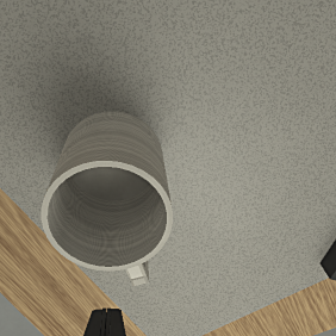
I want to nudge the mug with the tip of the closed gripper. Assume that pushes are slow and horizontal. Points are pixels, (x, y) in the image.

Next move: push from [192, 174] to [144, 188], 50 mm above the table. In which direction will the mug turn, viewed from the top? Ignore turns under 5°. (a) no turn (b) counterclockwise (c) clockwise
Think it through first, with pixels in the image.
In the image, it goes mostly left.
The center of mass is at [114, 189]. Projected to the push's height, it's at [113, 199].
The push's line passes through the center of mass.
Pushing left, through the center of mass, slides it with almost no turn.
Answer: a
